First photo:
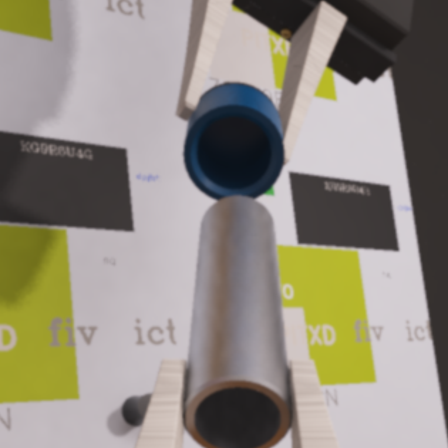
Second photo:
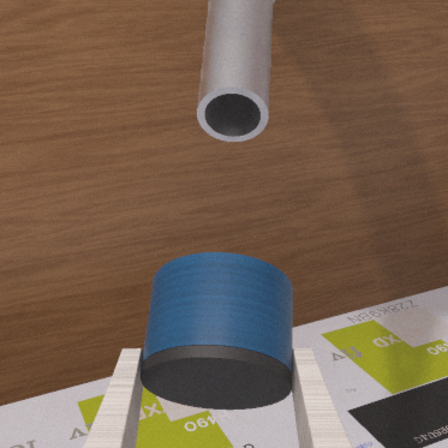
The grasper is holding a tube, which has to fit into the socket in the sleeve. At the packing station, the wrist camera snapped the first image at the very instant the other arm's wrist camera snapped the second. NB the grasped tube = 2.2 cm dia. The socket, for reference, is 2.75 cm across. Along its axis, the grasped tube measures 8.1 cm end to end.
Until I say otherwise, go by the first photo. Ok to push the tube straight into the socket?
Yes. It's lined up and straight, so guide it straight in.
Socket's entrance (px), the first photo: (234, 156)
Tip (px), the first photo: (237, 230)
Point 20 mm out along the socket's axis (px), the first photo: (233, 178)
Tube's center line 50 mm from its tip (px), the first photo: (237, 329)
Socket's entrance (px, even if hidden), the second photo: (222, 290)
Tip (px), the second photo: (232, 116)
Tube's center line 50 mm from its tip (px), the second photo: (240, 6)
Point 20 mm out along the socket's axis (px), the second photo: (226, 228)
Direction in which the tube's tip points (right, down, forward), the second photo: [-0.07, 0.91, -0.41]
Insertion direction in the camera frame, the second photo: [-0.07, 0.91, -0.41]
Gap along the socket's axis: 60.3 mm
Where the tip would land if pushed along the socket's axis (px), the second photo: (220, 287)
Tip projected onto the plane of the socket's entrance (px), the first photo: (238, 152)
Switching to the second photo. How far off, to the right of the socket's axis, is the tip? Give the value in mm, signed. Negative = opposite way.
-0.7
